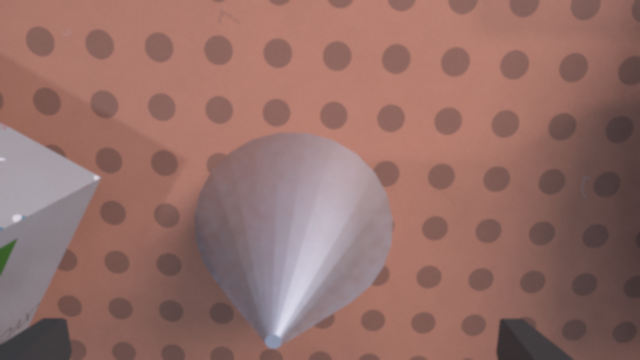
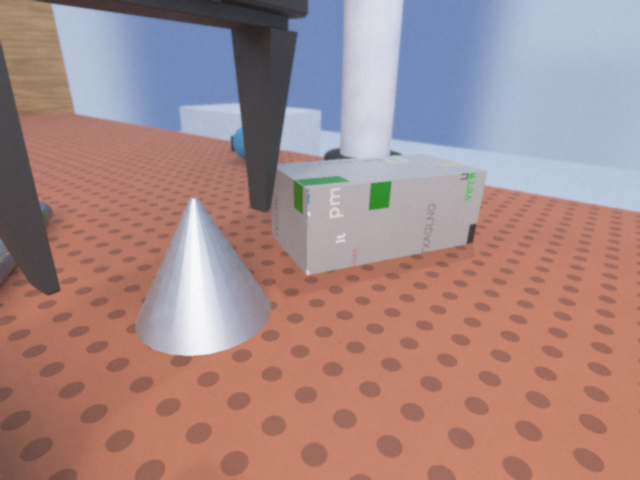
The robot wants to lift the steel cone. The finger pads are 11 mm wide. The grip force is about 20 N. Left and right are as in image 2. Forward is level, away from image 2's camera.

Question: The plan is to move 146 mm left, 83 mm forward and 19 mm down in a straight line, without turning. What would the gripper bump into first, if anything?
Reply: Nothing
